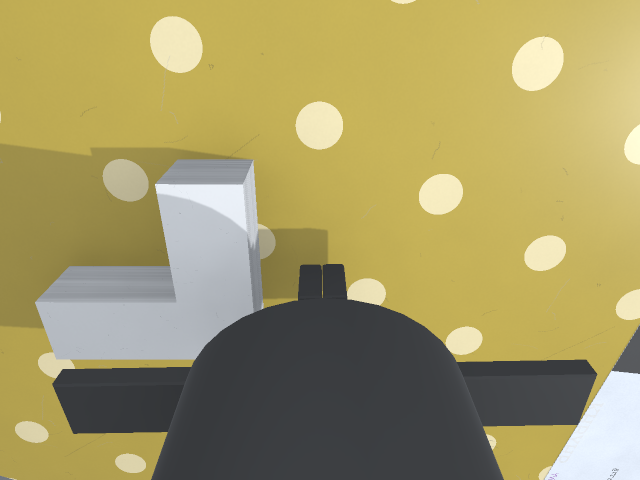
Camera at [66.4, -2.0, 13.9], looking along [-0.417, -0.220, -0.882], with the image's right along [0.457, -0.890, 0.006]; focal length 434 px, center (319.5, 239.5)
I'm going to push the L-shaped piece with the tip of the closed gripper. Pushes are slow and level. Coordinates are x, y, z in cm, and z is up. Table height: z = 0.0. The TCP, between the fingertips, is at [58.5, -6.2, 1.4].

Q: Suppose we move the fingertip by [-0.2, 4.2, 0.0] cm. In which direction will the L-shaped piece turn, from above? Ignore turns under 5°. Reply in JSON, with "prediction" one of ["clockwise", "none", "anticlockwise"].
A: {"prediction": "anticlockwise"}

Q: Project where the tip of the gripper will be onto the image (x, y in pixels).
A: [205, 252]
